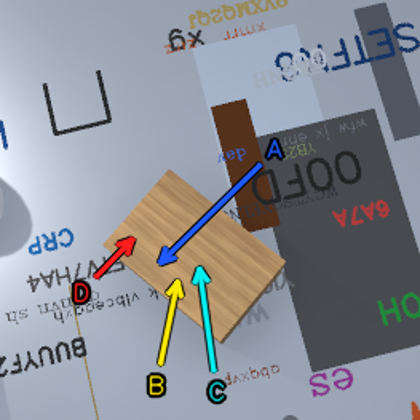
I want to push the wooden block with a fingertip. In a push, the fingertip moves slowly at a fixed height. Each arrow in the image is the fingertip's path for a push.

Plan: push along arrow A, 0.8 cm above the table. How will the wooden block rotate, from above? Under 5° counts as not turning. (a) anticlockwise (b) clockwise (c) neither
a
